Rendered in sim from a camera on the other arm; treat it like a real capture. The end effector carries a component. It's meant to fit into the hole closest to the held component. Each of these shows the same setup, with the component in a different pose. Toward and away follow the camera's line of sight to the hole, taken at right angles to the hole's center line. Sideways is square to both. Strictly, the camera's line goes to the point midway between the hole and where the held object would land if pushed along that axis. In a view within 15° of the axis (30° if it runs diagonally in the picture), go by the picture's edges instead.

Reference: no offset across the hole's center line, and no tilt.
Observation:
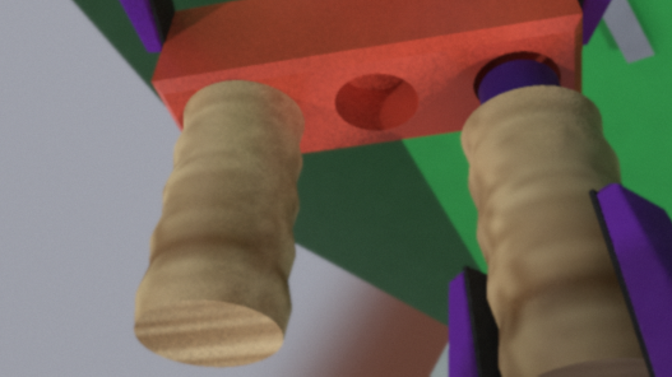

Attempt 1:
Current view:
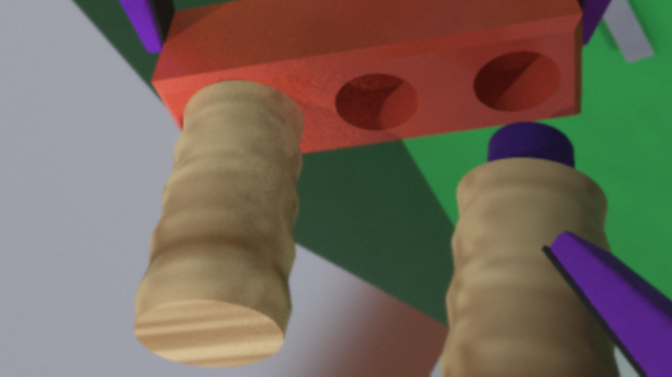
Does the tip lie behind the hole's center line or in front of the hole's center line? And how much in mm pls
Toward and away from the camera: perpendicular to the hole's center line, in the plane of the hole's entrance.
4 mm behind

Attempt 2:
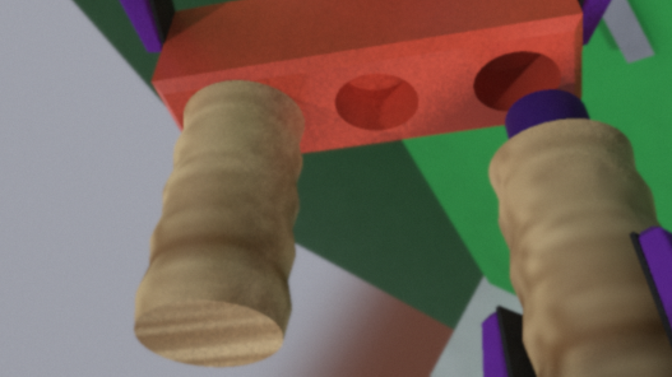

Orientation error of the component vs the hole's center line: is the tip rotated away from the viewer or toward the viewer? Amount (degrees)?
0 degrees

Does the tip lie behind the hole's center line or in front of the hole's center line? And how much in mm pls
4 mm behind

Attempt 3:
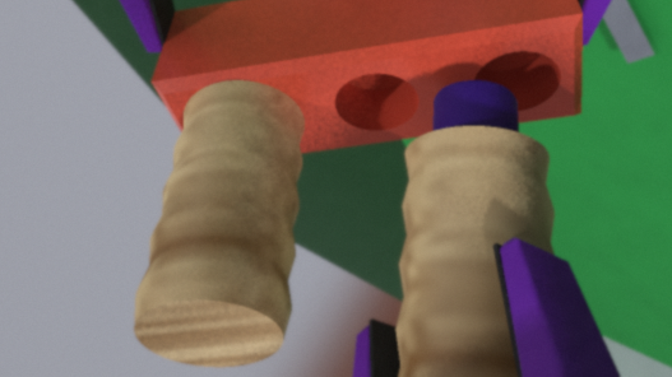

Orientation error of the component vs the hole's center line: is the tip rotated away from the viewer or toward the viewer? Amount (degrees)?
12 degrees toward

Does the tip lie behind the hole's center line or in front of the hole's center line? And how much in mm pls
3 mm in front

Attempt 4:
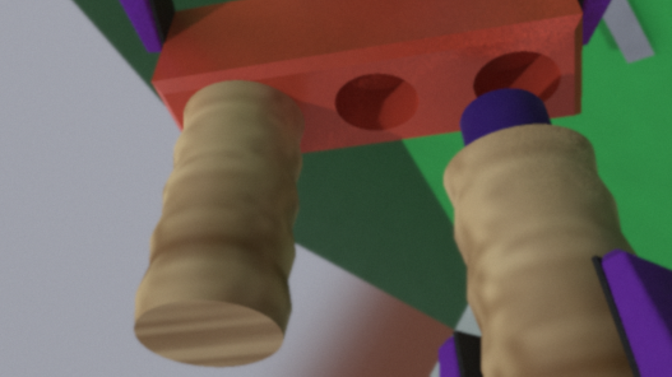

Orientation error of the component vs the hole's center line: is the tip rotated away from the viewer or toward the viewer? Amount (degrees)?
4 degrees toward

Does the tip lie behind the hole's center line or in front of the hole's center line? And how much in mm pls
4 mm in front

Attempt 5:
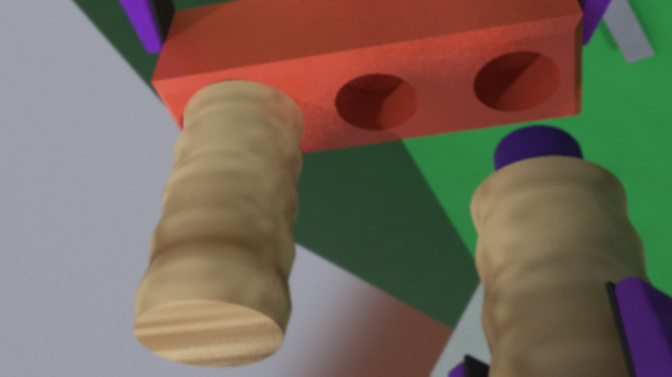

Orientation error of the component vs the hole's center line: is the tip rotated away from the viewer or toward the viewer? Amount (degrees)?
5 degrees away

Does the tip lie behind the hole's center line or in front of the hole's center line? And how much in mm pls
2 mm behind

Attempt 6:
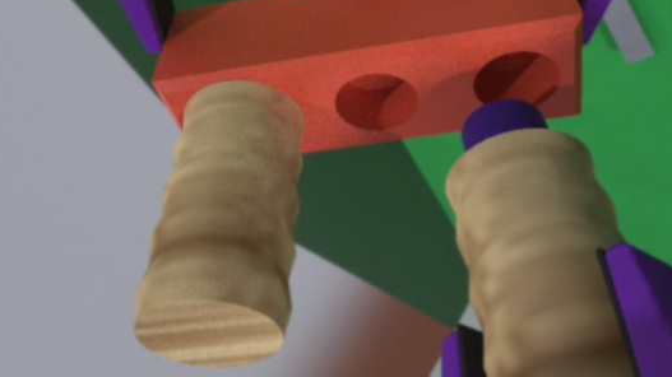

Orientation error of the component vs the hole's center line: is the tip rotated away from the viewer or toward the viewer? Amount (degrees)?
1 degree away

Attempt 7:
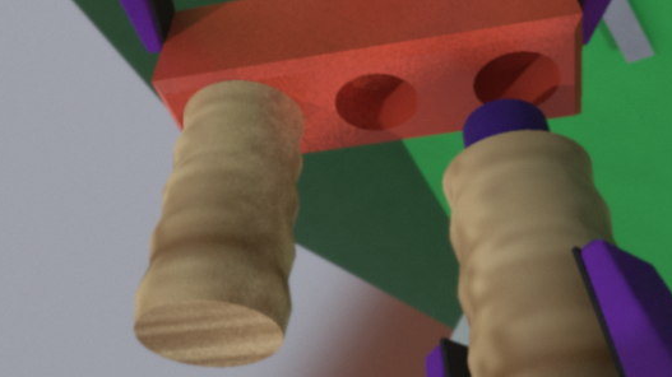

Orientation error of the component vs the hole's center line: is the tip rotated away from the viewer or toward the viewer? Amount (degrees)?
1 degree away
